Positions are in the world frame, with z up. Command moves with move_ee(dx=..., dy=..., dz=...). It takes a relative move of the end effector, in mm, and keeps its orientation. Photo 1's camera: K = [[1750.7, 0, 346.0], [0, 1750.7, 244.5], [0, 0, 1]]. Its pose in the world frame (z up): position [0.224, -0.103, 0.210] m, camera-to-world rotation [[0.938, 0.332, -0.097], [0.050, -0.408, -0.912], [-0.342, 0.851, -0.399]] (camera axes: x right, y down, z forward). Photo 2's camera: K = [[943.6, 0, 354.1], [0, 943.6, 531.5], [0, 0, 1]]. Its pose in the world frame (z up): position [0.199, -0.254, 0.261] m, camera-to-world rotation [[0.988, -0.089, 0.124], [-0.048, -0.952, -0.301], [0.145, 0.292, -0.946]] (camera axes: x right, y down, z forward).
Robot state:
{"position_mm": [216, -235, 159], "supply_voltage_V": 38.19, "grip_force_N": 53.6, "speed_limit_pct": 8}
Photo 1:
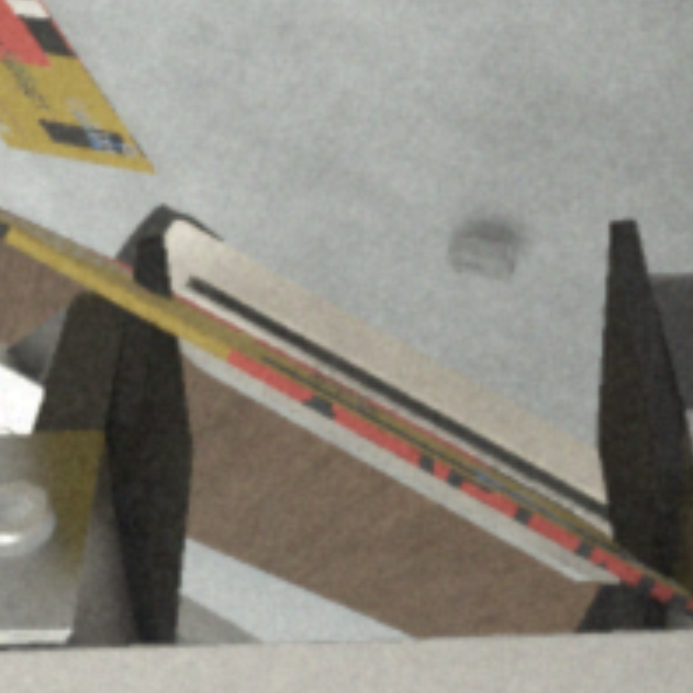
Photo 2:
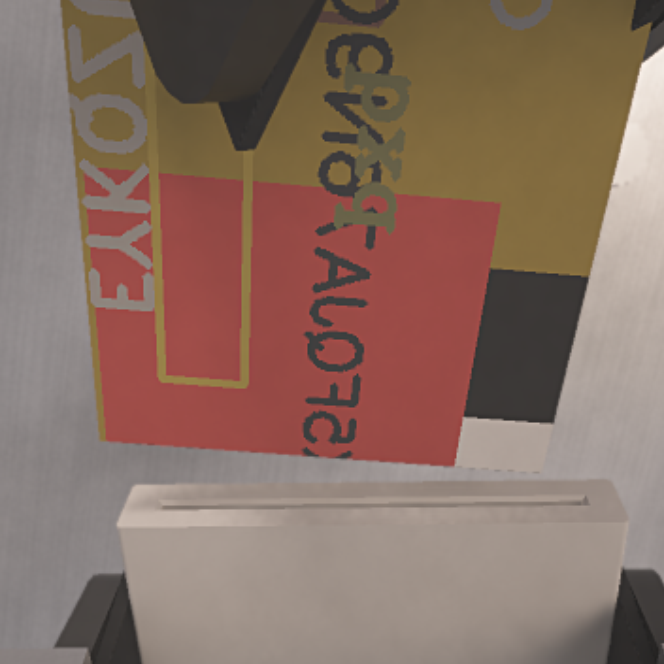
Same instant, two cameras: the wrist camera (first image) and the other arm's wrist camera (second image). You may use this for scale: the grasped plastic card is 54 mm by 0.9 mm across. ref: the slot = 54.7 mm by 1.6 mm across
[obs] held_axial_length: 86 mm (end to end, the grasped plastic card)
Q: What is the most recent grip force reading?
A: 53.6 N

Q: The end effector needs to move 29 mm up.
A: move_ee(dx=0, dy=0, dz=29)
